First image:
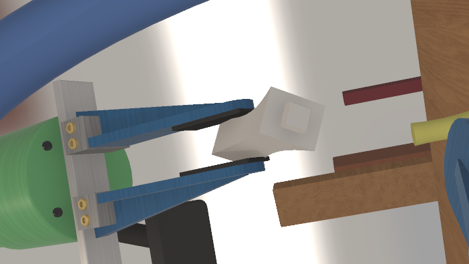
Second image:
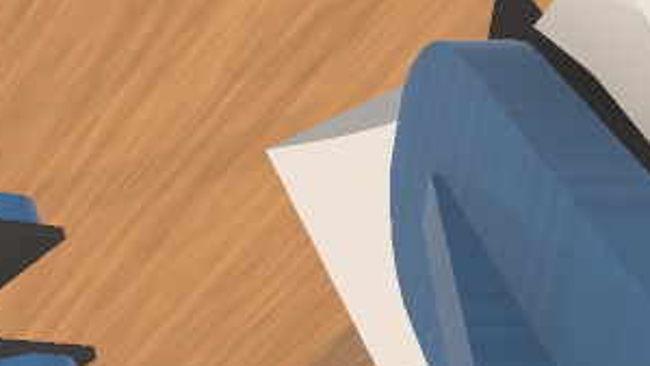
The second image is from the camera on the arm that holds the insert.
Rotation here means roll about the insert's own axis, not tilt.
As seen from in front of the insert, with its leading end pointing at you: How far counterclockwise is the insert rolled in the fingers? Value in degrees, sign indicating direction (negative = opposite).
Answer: -25
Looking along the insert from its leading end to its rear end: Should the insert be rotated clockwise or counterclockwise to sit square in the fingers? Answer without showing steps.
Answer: Counterclockwise
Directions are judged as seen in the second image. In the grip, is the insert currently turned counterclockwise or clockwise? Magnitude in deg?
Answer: Counterclockwise, 25°
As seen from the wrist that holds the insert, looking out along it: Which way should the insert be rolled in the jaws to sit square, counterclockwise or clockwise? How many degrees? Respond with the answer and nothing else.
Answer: Clockwise, 25°
